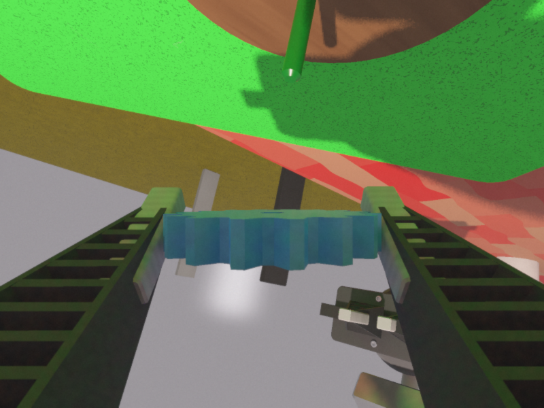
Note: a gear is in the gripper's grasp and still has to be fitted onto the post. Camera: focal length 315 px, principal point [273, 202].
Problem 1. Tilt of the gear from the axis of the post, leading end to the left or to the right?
Left
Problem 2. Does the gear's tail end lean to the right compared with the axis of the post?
Yes
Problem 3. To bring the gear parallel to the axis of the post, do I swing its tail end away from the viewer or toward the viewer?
Toward
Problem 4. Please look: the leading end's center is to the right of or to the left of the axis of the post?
Right
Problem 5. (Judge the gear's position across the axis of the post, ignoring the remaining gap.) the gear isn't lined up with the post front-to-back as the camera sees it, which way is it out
forward, toward the camera
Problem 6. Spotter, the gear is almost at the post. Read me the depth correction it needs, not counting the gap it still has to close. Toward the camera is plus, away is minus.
-2.3 mm
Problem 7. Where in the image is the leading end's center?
[272, 212]
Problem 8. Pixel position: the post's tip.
[290, 79]
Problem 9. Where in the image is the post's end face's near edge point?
[290, 75]
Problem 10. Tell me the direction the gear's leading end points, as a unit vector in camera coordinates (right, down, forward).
[0.00, -1.00, -0.01]
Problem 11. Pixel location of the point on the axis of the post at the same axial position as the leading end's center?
[262, 212]
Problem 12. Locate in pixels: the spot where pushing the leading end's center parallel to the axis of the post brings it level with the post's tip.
[299, 75]
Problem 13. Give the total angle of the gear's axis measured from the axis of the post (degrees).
18
